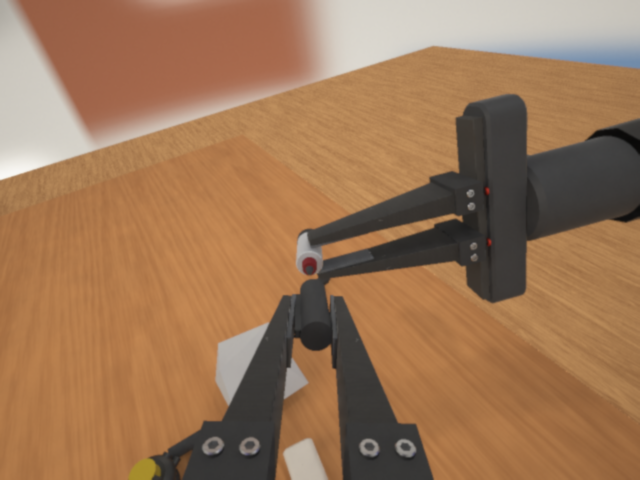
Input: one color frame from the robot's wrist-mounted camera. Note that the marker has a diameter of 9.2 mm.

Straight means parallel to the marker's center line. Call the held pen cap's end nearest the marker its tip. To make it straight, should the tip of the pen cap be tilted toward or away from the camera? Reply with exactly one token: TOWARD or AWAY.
TOWARD
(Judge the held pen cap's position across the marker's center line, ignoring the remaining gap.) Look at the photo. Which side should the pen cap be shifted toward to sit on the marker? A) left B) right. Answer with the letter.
A
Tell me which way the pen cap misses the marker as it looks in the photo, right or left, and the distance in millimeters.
Right, 1 millimeter
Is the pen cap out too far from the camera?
Yes
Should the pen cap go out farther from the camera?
No
